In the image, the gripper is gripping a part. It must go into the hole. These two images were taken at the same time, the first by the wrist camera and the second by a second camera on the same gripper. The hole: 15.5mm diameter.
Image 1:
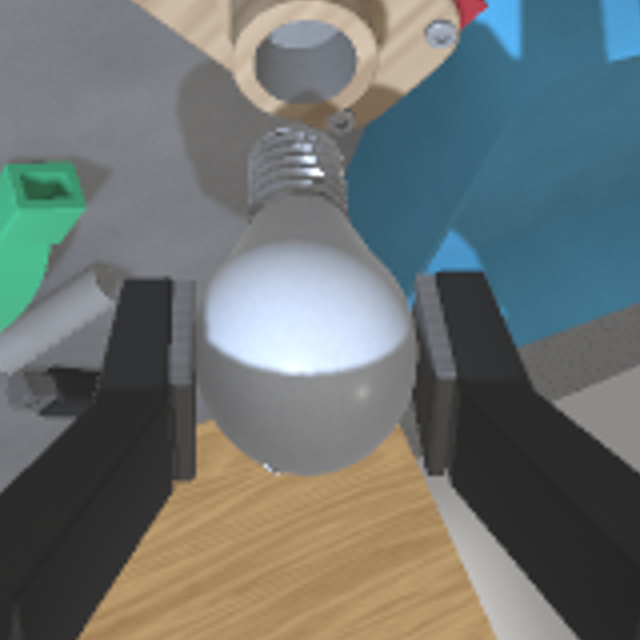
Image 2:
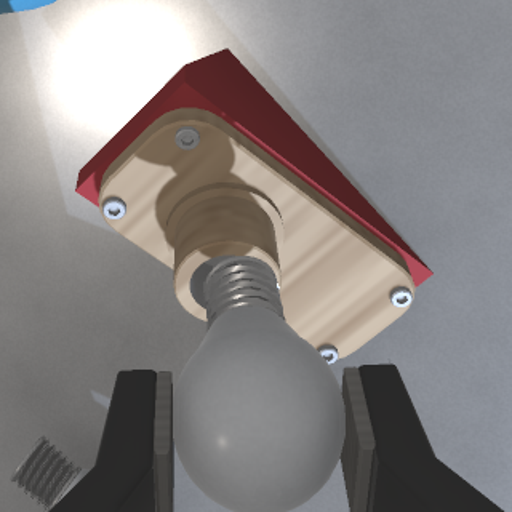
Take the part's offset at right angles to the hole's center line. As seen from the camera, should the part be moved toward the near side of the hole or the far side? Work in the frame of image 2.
far
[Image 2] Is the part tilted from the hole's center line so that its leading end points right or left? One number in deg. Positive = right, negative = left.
-2
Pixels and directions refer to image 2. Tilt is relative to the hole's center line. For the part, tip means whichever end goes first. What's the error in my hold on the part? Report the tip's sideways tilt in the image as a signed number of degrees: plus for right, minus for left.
-2°
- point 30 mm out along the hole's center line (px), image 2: (235, 410)
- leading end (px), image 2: (240, 283)
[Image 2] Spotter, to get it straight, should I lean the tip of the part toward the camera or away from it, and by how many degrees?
Toward the camera, 2°
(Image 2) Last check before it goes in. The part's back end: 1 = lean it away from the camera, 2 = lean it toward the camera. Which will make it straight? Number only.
1
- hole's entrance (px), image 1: (305, 63)
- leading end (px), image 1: (295, 159)
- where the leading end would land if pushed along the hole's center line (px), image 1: (291, 113)
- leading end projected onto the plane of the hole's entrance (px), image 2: (237, 248)
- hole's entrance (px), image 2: (227, 285)
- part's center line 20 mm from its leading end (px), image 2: (251, 364)
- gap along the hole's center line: 0.99 cm
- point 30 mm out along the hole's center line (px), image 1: (323, 214)
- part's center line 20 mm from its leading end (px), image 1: (301, 274)
